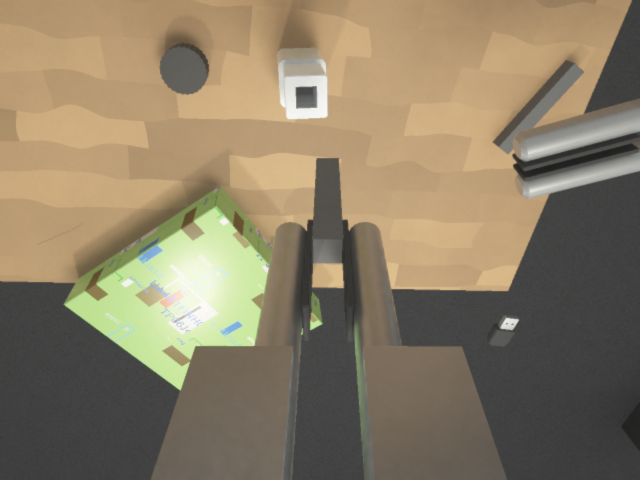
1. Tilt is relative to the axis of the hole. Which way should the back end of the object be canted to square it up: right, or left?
It should be canted right.
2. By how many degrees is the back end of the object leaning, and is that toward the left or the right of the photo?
6°, toward the left.
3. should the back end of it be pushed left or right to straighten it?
right
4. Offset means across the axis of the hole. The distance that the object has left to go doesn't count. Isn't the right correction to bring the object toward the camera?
Yes
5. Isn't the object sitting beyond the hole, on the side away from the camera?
Yes
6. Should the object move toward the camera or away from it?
toward
